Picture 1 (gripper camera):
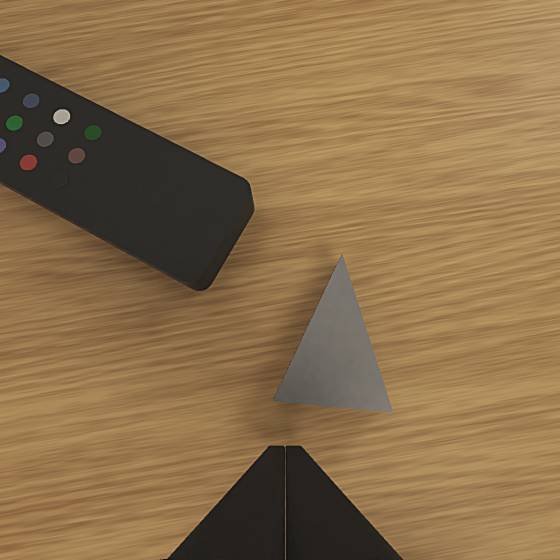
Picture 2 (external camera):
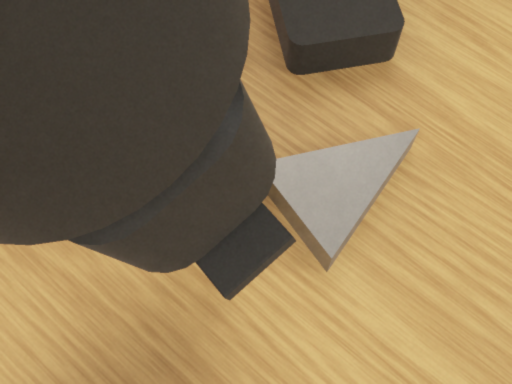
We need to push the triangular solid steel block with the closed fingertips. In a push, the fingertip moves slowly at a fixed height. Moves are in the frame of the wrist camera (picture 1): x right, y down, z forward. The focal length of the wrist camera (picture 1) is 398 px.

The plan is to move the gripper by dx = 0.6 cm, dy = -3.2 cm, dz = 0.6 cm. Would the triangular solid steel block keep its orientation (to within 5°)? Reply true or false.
false
